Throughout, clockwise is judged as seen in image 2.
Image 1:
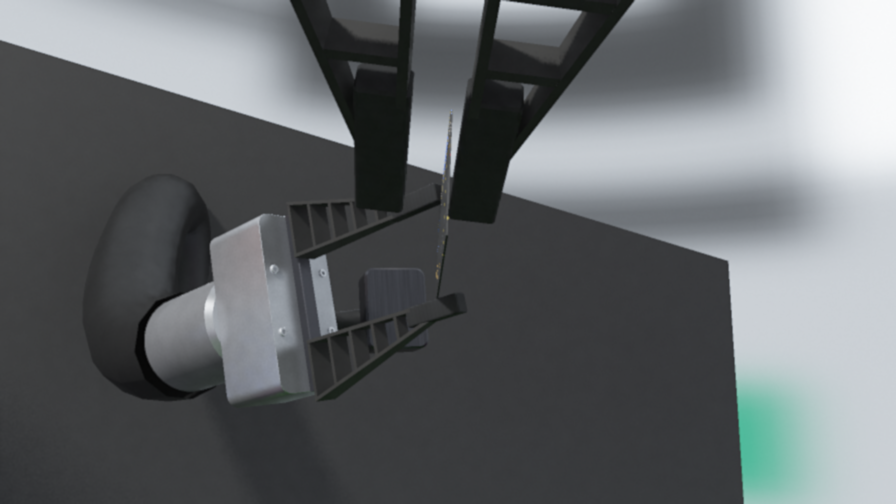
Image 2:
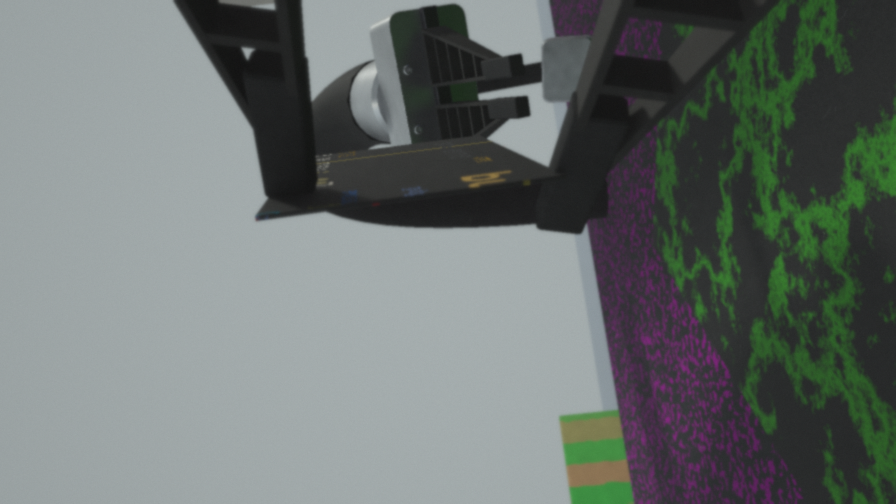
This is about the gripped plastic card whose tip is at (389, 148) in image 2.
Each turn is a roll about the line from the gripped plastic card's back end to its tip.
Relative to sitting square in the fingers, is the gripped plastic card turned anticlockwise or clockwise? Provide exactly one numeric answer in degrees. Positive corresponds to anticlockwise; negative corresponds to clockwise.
+13.6
